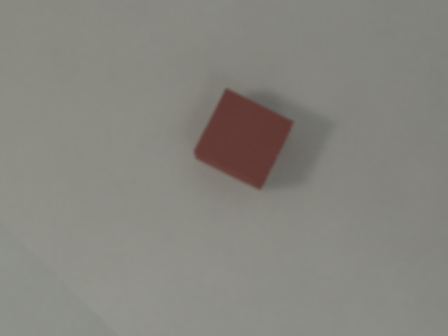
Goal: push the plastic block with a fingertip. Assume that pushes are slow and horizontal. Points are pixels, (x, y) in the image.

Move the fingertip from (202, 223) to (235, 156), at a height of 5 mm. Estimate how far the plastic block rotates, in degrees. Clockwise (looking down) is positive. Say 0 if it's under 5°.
0
